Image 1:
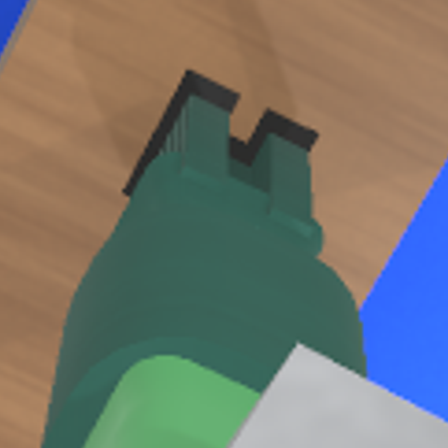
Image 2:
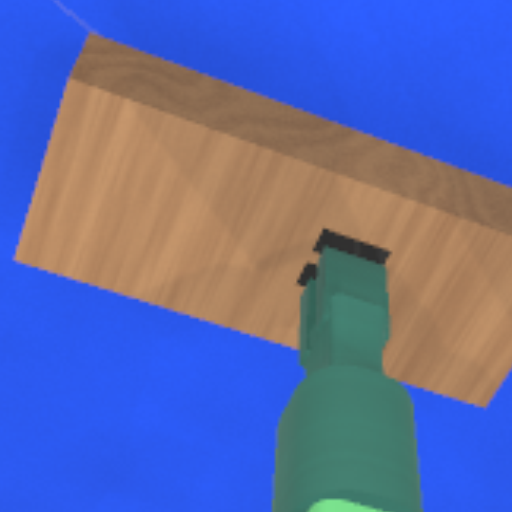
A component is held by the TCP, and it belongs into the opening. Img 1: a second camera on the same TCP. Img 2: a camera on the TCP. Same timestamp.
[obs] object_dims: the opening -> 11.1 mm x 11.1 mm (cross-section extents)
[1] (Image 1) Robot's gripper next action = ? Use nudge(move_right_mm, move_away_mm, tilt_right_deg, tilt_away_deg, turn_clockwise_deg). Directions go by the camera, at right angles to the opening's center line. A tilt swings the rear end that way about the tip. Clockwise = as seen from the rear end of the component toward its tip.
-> nudge(0.0, 0.1, 0, 0, 0)

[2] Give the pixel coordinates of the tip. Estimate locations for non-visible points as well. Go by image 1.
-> [220, 176]

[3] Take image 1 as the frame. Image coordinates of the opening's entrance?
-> [220, 163]

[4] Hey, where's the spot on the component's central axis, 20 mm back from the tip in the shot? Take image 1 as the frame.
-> [215, 278]

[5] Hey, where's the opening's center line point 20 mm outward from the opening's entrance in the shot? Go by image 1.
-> [215, 262]

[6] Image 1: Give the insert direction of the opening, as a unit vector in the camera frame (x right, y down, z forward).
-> [0.00, -0.37, 0.93]

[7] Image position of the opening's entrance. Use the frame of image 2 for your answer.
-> [343, 267]

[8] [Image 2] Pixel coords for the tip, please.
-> [343, 279]

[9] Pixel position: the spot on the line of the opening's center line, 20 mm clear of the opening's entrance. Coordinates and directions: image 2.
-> [344, 355]

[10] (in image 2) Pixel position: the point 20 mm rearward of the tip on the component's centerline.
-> [344, 369]

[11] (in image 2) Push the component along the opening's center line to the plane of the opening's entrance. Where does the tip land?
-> [342, 267]

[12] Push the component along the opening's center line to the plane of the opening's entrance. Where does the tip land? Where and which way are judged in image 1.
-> [220, 162]
